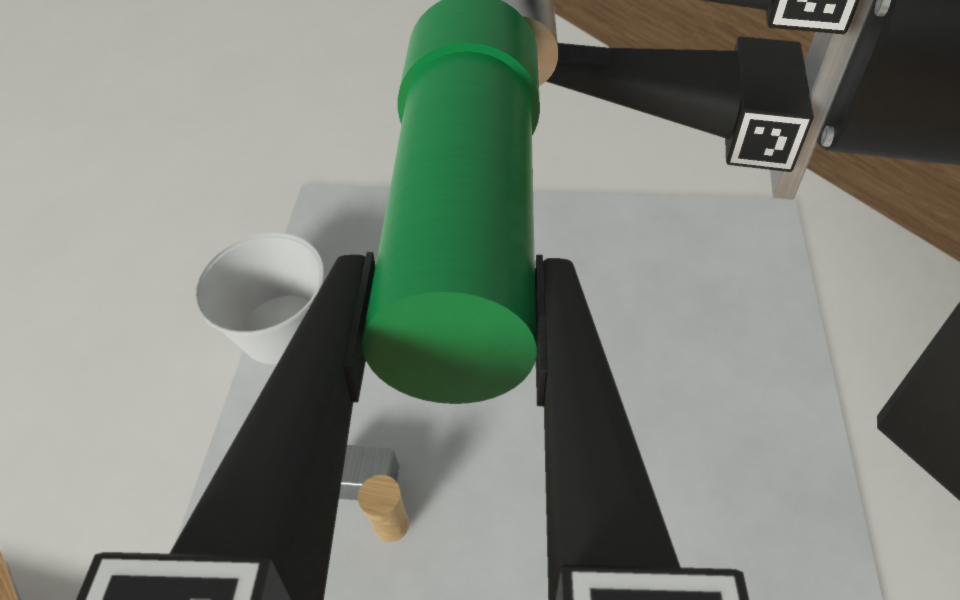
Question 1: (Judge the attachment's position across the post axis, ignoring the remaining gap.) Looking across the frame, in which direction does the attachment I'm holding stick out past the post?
To the left.

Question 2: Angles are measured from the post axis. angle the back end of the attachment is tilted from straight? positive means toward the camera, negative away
+1.9°

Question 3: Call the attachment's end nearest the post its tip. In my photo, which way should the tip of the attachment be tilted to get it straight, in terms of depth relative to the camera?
Toward the camera
